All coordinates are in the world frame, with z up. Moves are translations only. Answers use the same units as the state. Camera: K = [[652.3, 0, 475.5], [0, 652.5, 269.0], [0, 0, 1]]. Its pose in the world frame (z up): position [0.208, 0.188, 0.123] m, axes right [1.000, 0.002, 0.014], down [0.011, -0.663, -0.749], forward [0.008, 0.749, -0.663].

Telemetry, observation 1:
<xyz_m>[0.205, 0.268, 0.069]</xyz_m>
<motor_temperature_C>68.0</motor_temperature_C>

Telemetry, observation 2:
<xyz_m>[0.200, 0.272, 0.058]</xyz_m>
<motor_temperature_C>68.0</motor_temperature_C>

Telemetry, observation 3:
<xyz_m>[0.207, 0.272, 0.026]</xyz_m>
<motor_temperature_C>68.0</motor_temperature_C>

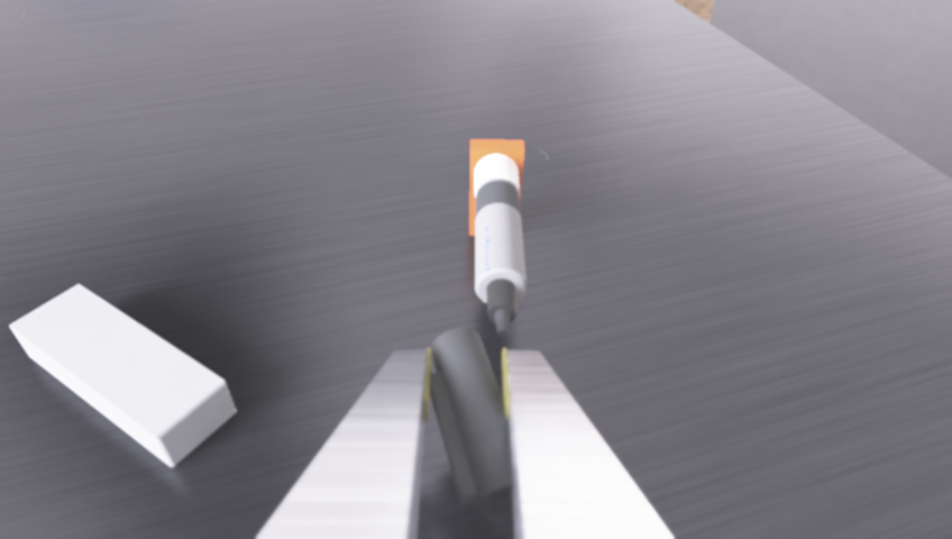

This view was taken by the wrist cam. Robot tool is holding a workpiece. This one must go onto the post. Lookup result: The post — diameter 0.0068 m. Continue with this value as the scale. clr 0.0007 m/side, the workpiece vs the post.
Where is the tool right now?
[0.207, 0.272, 0.026]
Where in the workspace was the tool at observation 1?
[0.205, 0.268, 0.069]
